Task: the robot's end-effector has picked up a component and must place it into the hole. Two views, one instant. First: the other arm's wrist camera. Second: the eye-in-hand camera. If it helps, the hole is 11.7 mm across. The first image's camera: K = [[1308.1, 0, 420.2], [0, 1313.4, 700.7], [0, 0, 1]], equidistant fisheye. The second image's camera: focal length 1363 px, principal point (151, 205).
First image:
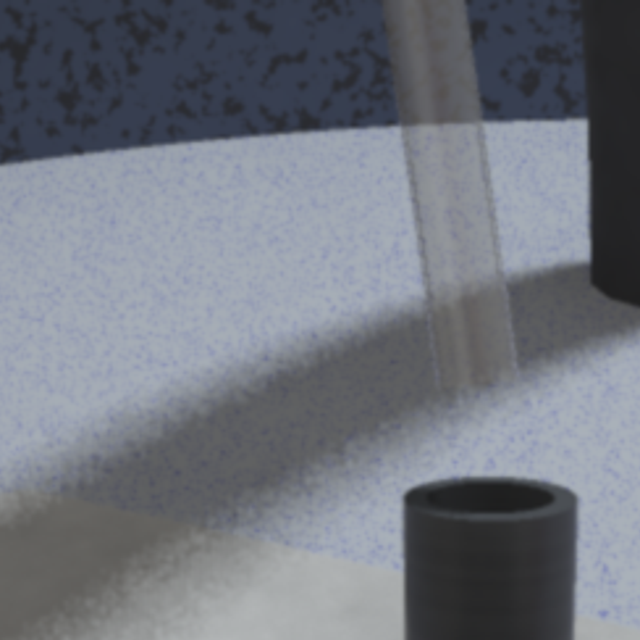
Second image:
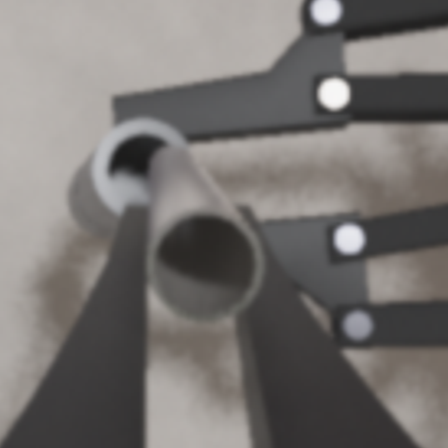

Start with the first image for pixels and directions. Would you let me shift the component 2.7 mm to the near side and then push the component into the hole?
No. That move goes the wrong way. Swing the component's rear end 8 degrees right and 9 degrees to the near side, pivoting on its leading end. Shift the component 2.7 mm to the far side. Then guide it straight in.
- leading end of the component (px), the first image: (478, 384)
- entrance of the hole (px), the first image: (490, 496)
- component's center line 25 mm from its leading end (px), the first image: (437, 99)
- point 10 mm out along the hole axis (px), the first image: (491, 386)
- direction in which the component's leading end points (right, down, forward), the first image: [0.14, 0.96, 0.24]
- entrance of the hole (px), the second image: (144, 170)
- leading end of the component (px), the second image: (173, 169)
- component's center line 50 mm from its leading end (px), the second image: (180, 190)
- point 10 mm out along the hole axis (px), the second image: (153, 163)
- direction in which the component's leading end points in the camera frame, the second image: [0.00, -0.07, 1.00]
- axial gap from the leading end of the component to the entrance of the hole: 10.7 mm
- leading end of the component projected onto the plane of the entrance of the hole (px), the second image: (162, 176)
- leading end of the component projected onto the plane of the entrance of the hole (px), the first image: (477, 504)
